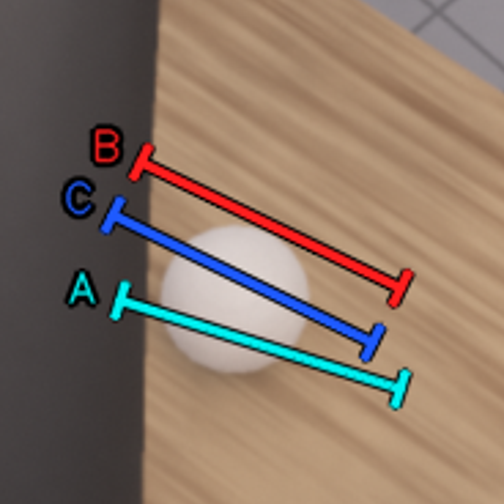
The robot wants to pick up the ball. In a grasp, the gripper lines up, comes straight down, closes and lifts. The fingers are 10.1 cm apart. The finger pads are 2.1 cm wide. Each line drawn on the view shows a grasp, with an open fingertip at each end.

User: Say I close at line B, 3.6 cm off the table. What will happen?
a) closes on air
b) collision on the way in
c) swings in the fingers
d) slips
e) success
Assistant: d
